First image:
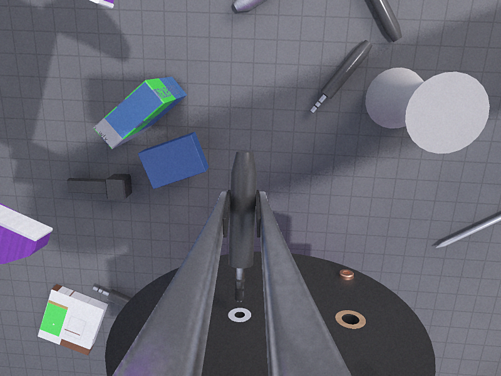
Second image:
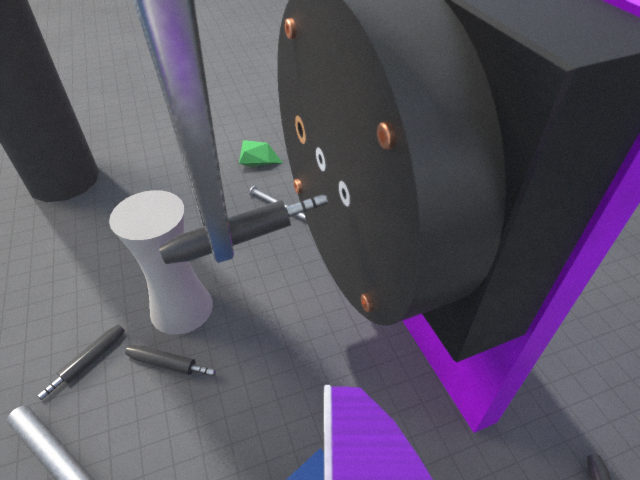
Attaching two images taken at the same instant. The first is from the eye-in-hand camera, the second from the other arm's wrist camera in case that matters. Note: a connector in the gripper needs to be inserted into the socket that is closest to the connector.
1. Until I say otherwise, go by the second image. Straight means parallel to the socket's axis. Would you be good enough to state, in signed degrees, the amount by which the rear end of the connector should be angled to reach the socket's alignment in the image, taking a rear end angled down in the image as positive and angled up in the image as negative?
-4°
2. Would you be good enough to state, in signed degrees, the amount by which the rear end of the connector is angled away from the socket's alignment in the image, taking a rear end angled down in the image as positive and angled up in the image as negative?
+4°
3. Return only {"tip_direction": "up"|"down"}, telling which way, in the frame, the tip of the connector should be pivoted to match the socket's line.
{"tip_direction": "down"}
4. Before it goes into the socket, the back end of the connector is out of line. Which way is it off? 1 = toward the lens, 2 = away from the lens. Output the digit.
2
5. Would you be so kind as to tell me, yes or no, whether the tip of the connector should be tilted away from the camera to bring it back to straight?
Yes
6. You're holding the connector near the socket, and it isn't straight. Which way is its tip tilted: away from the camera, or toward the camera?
toward
